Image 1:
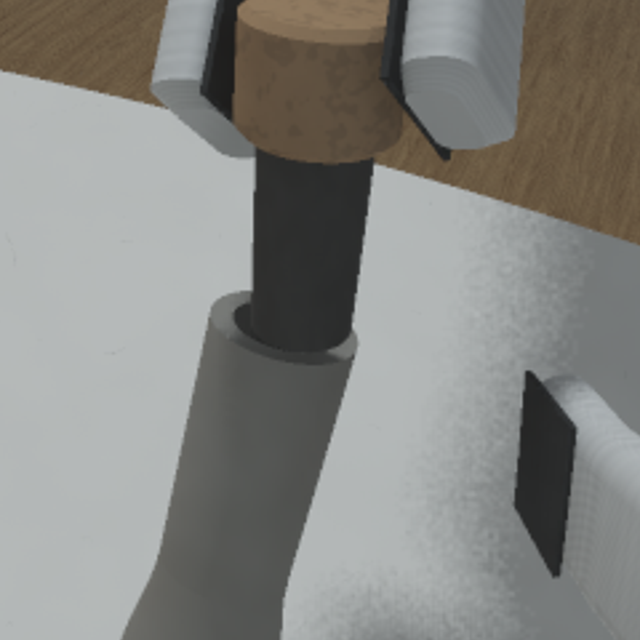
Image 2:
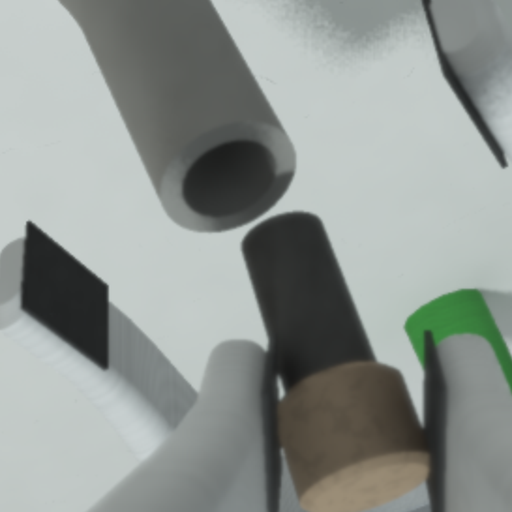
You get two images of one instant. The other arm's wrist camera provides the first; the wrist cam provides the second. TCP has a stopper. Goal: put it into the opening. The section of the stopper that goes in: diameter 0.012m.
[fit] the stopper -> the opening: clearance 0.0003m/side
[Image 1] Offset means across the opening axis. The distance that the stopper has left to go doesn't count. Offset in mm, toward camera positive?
8.9 mm

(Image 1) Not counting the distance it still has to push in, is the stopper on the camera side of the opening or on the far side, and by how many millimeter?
On the camera side, 8.9 mm.

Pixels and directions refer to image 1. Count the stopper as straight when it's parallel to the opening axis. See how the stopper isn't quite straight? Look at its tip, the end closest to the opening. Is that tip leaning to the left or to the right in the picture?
Right

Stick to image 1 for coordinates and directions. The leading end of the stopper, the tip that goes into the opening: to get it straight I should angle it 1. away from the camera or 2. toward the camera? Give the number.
2

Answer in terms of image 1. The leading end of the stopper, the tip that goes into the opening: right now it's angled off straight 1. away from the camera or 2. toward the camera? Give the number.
1
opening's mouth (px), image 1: (284, 325)
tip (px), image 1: (301, 323)
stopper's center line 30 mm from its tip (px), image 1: (321, 68)
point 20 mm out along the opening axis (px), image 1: (323, 171)
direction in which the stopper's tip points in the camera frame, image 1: [-0.03, 0.77, 0.64]
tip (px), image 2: (282, 237)
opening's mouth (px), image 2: (229, 179)
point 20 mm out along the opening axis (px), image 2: (288, 294)
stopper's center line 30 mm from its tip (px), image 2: (353, 442)
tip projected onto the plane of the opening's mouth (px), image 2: (268, 210)
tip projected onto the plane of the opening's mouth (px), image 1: (291, 362)
